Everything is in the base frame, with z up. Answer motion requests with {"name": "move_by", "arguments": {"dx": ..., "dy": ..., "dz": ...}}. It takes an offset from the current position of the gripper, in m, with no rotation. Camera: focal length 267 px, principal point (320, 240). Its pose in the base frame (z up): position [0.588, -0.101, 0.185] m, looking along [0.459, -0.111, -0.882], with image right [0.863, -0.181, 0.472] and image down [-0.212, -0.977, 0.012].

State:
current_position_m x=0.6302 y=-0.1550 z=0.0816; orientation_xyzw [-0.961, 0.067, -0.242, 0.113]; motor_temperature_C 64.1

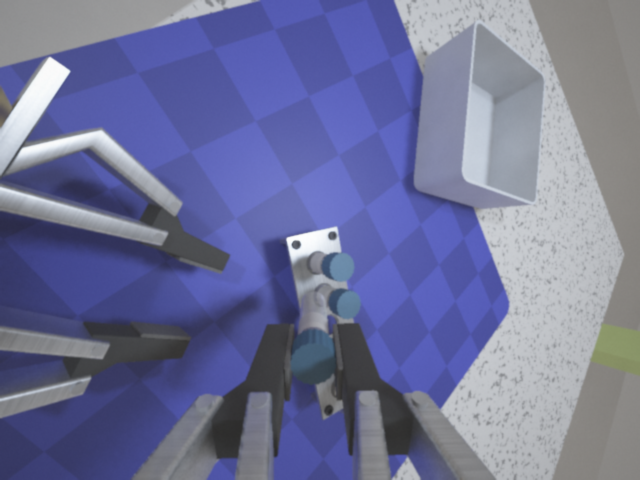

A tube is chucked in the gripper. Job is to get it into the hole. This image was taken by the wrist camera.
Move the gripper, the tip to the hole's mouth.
{"name": "move_by", "arguments": {"dx": 0.0198, "dy": -0.0304, "dz": -0.0258}}
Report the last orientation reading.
[-0.961, 0.067, -0.242, 0.113]
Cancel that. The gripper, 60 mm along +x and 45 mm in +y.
{"name": "move_by", "arguments": {"dx": 0.0600, "dy": 0.0450, "dz": 0.0000}}
